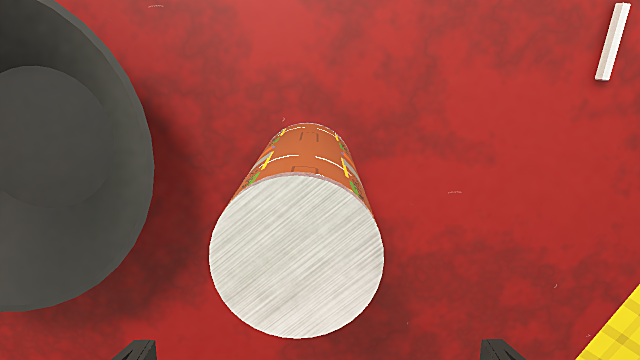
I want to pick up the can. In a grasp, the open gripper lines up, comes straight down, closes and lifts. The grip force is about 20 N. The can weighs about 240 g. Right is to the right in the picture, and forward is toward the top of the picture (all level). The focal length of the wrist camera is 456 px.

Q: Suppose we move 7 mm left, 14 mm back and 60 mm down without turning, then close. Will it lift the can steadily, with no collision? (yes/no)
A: no

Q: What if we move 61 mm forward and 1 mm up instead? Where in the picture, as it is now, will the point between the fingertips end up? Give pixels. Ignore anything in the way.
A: (318, 123)

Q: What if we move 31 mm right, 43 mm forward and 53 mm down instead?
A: (406, 155)
